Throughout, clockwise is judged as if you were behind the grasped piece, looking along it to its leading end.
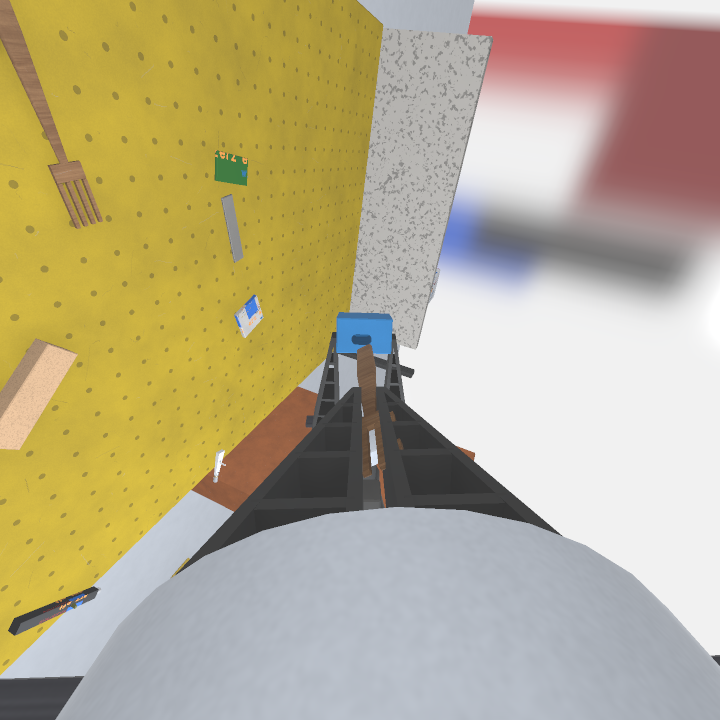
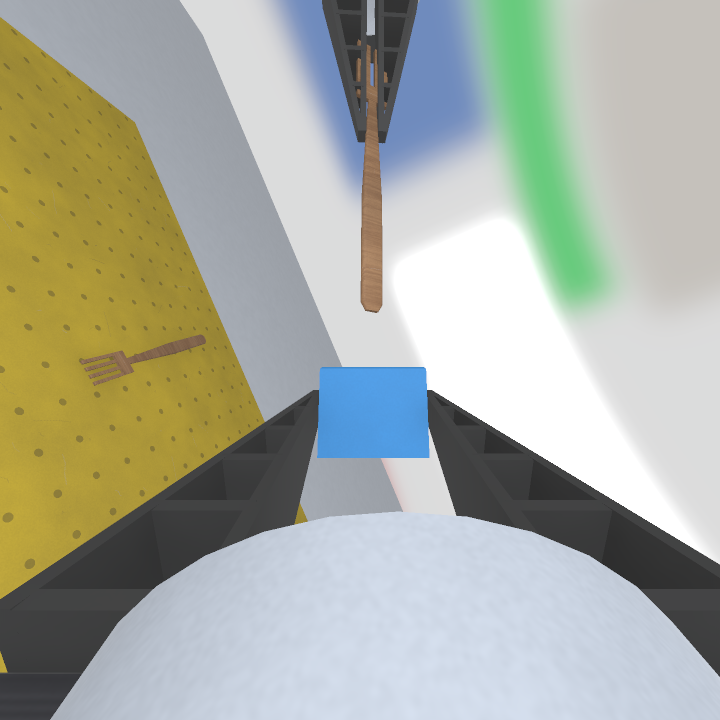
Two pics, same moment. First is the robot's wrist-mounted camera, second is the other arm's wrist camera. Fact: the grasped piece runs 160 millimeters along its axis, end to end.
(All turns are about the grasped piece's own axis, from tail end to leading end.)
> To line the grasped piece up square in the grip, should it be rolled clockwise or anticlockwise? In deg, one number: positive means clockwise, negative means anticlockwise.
24
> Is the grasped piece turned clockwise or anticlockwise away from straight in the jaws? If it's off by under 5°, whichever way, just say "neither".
anticlockwise
